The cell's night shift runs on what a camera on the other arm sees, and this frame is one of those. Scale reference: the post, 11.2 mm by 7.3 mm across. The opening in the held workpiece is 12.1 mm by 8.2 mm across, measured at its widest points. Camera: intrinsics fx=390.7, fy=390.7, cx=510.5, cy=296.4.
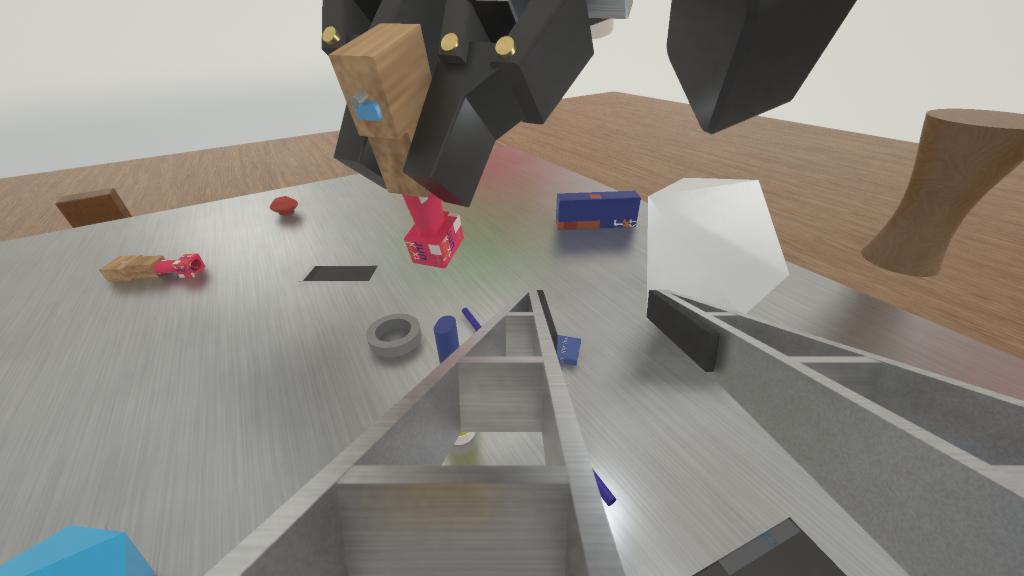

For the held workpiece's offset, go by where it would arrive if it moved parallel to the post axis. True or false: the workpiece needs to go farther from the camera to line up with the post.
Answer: False
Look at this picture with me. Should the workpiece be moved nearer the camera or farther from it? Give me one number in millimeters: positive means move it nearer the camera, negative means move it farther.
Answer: +3.6 mm
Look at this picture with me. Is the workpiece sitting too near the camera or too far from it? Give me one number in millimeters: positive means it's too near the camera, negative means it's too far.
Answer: -3.6 mm
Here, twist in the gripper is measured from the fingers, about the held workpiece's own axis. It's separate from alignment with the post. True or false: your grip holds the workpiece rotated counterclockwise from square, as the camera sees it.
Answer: True
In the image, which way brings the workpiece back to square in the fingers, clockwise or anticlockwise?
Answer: clockwise
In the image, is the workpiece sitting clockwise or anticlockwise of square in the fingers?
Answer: anticlockwise
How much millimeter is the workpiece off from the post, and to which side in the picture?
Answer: 2.1 mm to the right
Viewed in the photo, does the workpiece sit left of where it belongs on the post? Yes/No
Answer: No
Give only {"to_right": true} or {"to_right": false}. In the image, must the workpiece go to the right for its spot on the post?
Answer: {"to_right": false}
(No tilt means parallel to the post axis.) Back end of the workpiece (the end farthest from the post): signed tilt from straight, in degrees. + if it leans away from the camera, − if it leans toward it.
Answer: -12.4°
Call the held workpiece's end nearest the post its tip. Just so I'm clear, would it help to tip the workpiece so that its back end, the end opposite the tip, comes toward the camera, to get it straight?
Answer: No
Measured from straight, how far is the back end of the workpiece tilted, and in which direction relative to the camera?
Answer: 12.4°, toward the camera
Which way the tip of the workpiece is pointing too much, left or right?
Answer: It points too much to the right.
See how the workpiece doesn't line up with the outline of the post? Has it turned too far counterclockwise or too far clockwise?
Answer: clockwise
